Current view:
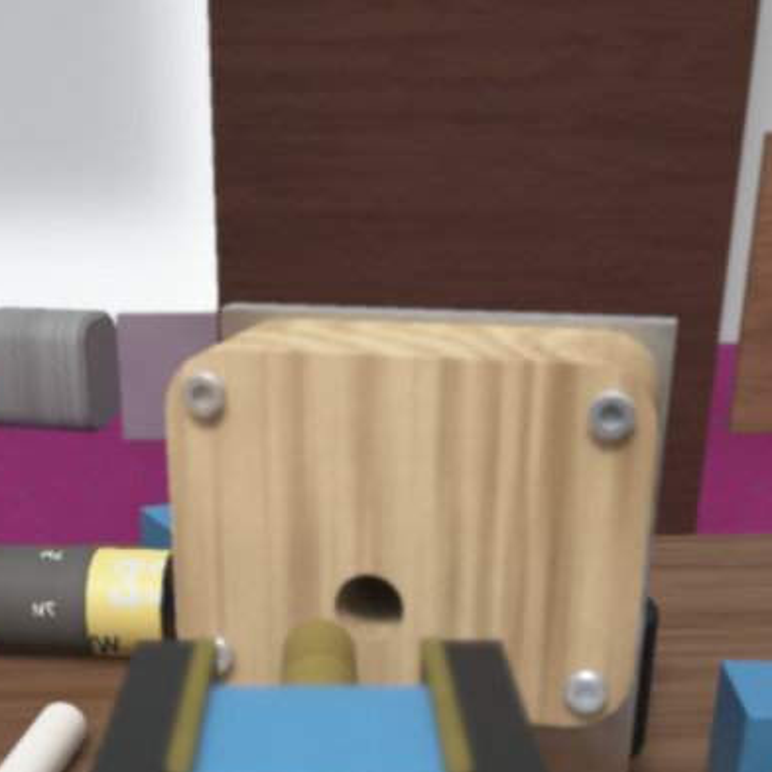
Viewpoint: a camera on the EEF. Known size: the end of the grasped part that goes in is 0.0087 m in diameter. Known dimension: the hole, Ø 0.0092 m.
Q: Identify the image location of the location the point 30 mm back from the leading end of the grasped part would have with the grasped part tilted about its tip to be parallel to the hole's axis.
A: (243, 764)
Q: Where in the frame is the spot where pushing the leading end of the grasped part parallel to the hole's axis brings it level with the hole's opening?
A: (349, 605)
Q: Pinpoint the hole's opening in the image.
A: (369, 608)
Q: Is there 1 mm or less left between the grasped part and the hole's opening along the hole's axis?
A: No
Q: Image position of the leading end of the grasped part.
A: (319, 650)
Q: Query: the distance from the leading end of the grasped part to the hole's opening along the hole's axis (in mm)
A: 15.7 mm
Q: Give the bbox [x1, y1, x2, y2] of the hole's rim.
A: [334, 574, 403, 641]
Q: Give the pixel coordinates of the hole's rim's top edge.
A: (369, 574)
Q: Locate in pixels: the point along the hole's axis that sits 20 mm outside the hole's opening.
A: (332, 667)
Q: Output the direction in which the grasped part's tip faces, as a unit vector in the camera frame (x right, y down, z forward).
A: [0.00, -0.40, 0.92]
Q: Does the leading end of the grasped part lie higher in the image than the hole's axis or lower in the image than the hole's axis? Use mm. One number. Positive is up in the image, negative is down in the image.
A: 0.1
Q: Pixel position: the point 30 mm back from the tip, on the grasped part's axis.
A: (319, 764)
